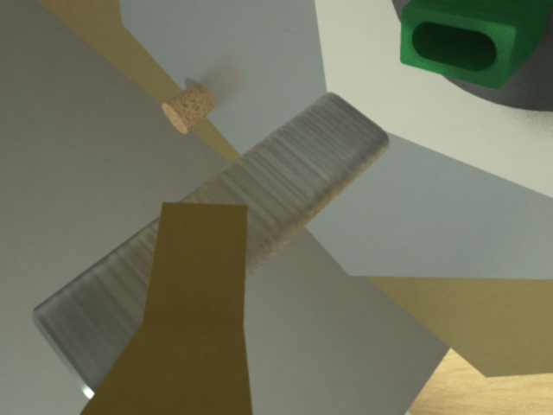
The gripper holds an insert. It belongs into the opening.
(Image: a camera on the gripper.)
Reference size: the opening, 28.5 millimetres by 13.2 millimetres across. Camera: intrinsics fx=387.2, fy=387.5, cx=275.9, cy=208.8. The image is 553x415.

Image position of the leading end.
(356, 120)

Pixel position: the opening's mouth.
(449, 48)

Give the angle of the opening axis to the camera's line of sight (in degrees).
40°

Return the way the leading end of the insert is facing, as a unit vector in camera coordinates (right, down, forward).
[0.70, -0.60, 0.39]

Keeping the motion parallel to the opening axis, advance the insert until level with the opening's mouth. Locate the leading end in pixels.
(436, 45)

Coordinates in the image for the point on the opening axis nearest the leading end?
(369, 126)

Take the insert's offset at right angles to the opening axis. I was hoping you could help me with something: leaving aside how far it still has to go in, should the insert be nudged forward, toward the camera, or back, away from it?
forward

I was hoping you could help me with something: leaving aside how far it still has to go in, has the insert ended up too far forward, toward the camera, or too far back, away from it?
back

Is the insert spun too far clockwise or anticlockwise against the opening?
clockwise

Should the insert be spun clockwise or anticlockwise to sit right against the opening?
anticlockwise

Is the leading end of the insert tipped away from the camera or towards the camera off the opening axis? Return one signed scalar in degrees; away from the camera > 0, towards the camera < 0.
4

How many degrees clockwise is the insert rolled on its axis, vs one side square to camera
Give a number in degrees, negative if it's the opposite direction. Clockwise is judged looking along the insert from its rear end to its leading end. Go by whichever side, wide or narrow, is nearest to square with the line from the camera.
-20
